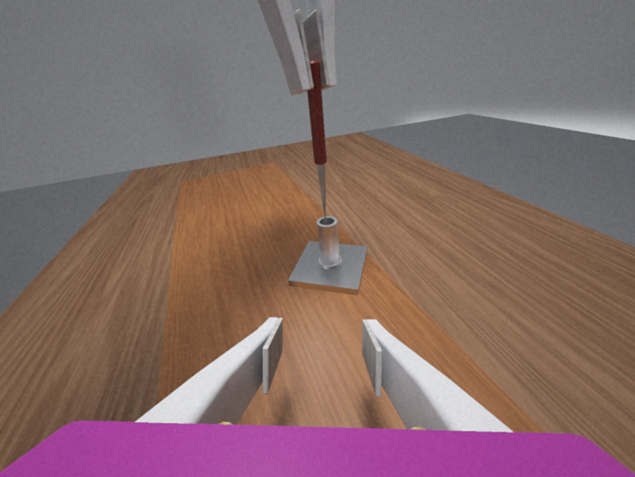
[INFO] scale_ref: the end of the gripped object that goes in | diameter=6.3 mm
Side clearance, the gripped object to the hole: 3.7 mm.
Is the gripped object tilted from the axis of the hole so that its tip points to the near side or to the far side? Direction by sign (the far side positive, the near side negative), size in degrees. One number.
0

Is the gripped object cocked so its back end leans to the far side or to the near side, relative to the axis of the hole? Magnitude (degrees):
0°

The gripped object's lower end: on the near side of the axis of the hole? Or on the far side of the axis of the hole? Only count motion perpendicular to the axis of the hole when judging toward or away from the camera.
near side
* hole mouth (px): (327, 221)
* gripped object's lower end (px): (325, 217)
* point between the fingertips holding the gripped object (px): (313, 90)
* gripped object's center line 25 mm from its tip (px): (322, 187)
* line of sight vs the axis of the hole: 60°
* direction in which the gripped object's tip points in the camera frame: [0.09, 0.83, 0.55]
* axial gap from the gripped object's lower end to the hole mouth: 2.06 cm
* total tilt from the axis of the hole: 0°
